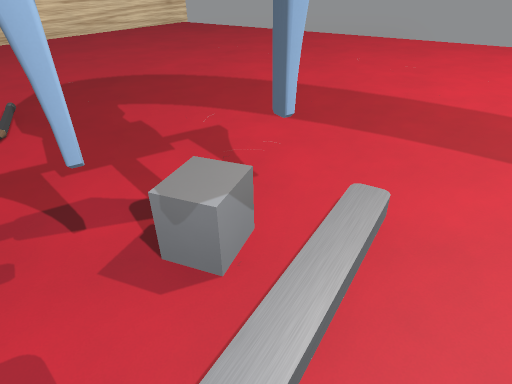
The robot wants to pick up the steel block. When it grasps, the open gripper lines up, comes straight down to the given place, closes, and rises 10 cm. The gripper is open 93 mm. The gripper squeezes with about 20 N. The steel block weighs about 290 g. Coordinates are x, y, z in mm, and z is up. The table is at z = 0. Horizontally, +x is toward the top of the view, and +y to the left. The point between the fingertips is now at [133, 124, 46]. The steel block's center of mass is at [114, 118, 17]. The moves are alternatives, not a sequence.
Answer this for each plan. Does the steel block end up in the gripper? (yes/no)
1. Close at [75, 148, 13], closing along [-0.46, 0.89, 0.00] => no
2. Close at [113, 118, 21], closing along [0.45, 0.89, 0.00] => yes
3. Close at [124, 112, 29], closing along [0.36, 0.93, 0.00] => yes
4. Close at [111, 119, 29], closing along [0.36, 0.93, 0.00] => yes
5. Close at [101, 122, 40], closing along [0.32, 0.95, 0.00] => no
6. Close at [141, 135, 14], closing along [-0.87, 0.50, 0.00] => no
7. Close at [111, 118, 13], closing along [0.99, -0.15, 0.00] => yes
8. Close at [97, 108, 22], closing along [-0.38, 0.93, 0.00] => no
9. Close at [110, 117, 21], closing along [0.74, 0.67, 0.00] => yes
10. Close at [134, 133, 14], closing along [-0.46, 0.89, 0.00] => no
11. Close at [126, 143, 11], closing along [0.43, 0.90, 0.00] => yes
